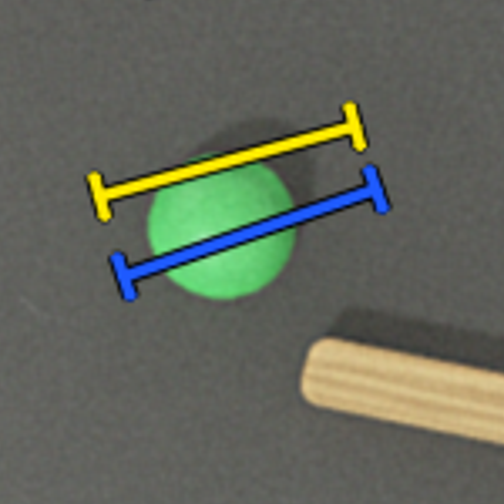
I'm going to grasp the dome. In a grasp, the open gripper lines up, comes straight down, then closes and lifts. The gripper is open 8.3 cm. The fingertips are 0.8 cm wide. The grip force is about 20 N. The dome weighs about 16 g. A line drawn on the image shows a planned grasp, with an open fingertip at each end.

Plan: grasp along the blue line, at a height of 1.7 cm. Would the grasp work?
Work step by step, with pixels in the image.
Open fingertips: (123, 276) and (375, 189)
Way in: clear.
The fingers overlap it by 0.5 cm from their tips.
They meet a corner or a slope.
That's too steep for friction to hold.
Answer: No.
